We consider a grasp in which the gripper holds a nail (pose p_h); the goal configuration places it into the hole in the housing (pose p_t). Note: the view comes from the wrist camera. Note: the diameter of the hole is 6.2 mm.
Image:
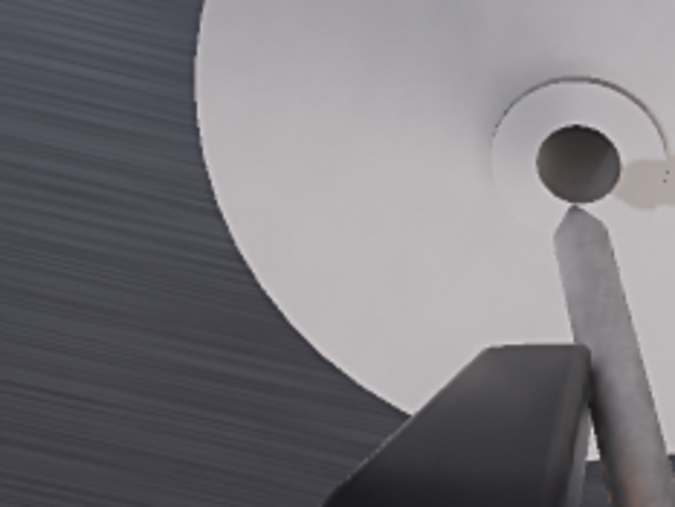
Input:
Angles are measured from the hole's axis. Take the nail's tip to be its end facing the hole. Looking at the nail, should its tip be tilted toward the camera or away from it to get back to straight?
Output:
toward

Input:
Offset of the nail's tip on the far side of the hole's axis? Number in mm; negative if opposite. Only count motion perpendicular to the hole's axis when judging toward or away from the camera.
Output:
1

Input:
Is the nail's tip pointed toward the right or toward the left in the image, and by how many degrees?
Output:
Toward the left, 10.2°
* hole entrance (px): (578, 164)
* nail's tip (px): (573, 207)
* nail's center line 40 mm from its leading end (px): (638, 478)
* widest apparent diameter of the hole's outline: 85 px
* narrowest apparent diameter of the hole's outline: 78 px
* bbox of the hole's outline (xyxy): [536, 125, 621, 203]
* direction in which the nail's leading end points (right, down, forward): [-0.17, -0.47, 0.86]
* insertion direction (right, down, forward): [0.02, -0.49, 0.87]
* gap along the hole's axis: 5 mm
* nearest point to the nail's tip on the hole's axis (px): (572, 191)
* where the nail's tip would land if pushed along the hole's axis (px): (579, 181)
